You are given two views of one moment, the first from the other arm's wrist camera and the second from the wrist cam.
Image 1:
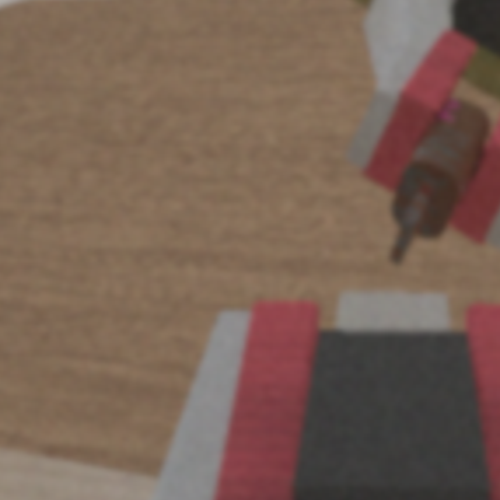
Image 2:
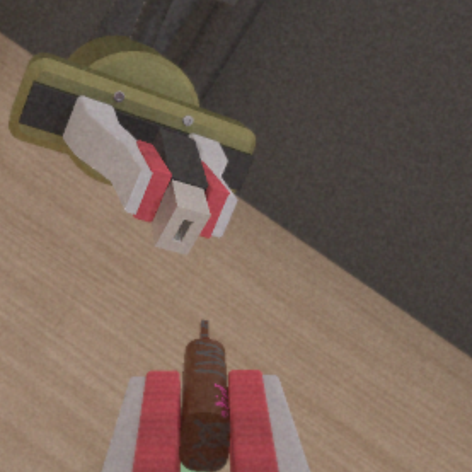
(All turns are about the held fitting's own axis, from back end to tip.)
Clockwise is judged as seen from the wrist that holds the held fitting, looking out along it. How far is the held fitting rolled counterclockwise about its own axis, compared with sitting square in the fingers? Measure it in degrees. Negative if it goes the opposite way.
-6

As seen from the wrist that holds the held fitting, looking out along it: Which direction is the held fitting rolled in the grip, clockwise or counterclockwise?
Clockwise

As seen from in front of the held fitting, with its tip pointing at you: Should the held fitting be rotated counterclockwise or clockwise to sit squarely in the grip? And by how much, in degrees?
6° clockwise
